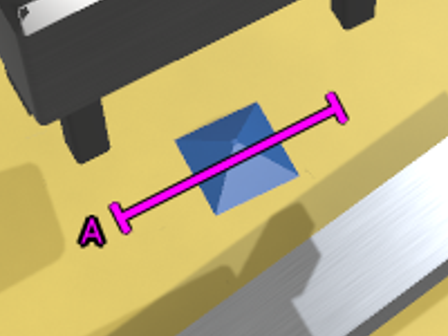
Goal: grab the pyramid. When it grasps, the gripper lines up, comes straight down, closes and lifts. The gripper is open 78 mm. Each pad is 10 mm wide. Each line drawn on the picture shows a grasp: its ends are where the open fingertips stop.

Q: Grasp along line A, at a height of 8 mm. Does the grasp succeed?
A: No
